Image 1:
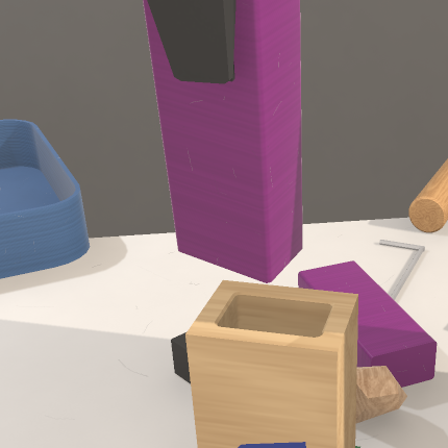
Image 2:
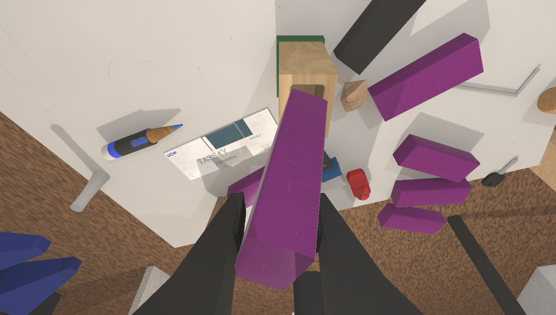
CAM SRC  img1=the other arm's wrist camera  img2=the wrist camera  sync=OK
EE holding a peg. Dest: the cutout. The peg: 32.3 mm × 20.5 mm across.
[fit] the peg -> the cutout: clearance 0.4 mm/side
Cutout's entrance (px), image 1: (275, 313)
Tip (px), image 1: (240, 248)
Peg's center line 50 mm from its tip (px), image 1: (229, 93)
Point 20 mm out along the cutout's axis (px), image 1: (273, 257)
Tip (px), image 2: (300, 118)
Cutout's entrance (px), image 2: (305, 109)
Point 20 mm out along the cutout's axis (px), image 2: (308, 125)
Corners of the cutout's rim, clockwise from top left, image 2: (290, 85), (324, 85), (319, 130), (288, 130)
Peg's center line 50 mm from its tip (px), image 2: (285, 185)
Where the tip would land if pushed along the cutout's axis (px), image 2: (297, 97)
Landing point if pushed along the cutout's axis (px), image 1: (245, 319)
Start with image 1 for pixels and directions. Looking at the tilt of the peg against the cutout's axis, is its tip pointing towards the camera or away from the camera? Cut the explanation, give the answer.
Away
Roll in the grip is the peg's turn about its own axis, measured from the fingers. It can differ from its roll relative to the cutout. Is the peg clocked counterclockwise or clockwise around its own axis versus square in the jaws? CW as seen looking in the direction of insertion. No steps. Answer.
Clockwise
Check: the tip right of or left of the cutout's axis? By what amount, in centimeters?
Left, 0.97 cm
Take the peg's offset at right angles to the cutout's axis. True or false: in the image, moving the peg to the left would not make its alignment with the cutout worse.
False
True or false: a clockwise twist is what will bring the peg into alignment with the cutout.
False
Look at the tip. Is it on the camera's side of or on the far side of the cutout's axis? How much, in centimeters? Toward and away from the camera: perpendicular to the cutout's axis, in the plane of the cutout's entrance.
Camera's side, 0.31 cm
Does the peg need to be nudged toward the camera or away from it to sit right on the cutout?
Away from it
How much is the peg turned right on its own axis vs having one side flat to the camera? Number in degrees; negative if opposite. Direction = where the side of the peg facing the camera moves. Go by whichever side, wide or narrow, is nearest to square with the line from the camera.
-35.5
